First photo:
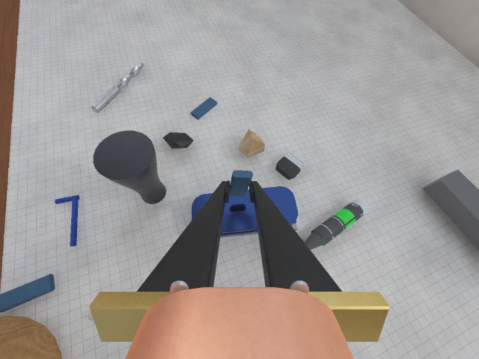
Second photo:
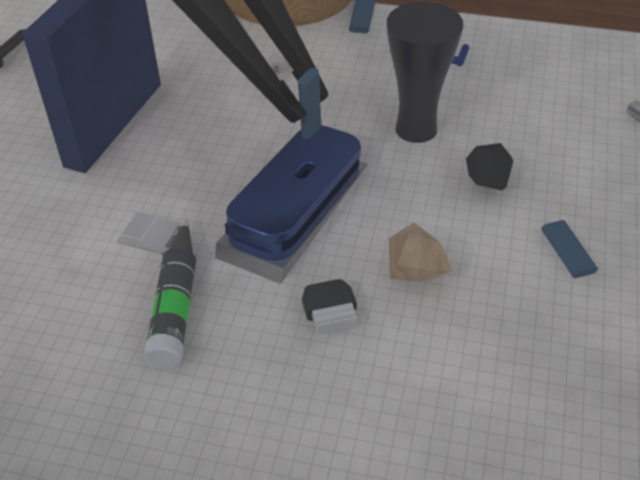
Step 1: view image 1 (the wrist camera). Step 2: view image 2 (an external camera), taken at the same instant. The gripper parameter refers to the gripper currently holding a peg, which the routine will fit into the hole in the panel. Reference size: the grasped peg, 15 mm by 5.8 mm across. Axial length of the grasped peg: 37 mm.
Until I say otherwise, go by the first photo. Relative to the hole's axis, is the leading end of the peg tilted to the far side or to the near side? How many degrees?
near side, 0.5 degrees
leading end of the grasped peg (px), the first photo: (236, 193)
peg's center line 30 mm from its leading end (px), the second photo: (309, 87)
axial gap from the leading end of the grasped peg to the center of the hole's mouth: 29.2 mm
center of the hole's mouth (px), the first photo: (237, 207)
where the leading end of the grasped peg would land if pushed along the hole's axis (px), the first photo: (237, 204)
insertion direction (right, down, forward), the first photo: [0.01, 0.42, 0.91]

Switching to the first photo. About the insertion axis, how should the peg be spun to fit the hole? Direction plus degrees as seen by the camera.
CCW 6.1°

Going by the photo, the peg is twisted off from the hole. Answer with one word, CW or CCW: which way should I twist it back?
CCW

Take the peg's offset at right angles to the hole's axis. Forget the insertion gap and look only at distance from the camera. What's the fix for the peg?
Move it toward the camera.

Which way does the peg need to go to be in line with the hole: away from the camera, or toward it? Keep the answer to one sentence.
It needs to go toward the camera.
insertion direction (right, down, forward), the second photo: [-0.02, 0.74, 0.67]
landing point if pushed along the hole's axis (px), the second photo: (310, 172)

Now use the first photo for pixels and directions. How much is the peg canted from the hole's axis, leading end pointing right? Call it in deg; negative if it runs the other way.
-7.4

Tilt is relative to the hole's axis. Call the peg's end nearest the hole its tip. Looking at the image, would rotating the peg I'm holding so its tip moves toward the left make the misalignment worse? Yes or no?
Yes
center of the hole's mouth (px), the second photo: (304, 170)
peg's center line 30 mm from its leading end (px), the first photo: (241, 178)
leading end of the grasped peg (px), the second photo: (311, 130)
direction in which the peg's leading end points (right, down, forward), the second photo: [0.04, 0.66, 0.75]
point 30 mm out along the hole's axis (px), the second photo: (305, 127)
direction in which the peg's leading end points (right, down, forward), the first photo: [-0.12, 0.43, 0.89]
